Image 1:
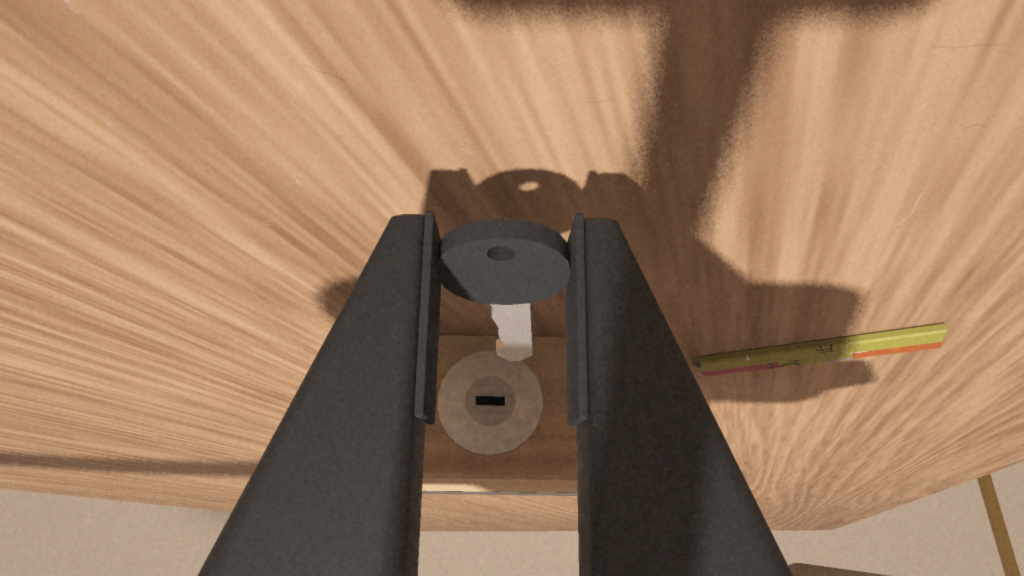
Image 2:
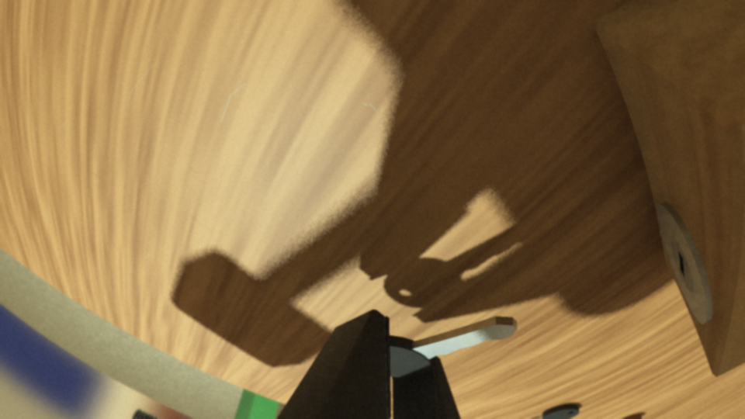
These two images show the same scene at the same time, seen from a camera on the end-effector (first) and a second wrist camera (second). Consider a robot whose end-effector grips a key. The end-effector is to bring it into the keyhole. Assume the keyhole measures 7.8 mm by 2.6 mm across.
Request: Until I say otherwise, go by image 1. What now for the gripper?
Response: Swing the key's back end 4° right and 4° toward the bottom of the picture, pivoting on its leading end. Move the key 6 mm left and 1 mm toward the top of the picture. Then guide it straight in.
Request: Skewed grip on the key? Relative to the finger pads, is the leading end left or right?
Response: right
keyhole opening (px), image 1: (490, 400)
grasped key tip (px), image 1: (514, 355)
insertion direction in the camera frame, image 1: [-0.02, 0.40, 0.92]
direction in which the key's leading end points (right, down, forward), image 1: [0.05, 0.46, 0.89]
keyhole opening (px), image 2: (681, 264)
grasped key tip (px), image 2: (514, 323)
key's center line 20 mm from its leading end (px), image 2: (442, 345)
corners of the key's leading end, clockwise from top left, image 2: (512, 317), (516, 321), (517, 329), (513, 325)
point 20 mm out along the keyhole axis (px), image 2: (603, 300)
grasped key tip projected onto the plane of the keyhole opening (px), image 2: (681, 251)
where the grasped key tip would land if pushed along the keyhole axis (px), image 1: (510, 402)
